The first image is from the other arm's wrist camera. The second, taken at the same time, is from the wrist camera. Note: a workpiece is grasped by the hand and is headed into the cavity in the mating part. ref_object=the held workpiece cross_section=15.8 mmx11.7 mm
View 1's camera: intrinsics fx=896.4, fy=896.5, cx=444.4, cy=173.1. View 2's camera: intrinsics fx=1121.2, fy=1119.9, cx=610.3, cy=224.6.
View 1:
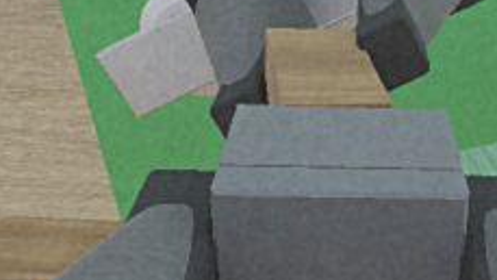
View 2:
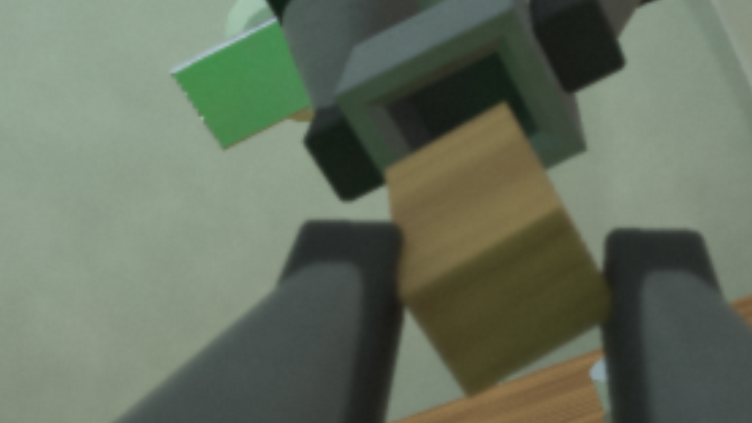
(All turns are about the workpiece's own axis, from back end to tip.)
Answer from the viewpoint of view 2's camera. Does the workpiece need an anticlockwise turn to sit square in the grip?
No
